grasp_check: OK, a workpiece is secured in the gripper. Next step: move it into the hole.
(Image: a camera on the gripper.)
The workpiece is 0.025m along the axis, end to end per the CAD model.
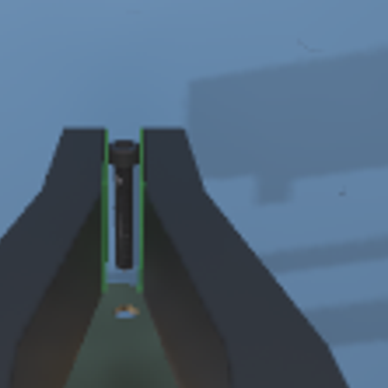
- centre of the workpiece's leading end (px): (125, 265)
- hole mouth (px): (125, 311)
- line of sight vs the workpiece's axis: 59.6°
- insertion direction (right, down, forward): [-0.01, 0.91, 0.41]
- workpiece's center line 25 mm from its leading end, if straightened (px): (126, 147)
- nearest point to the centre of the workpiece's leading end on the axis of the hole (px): (126, 255)
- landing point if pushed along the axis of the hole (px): (124, 322)

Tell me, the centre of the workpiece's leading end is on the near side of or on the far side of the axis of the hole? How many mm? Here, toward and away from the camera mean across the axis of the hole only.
near side, 4.0 mm
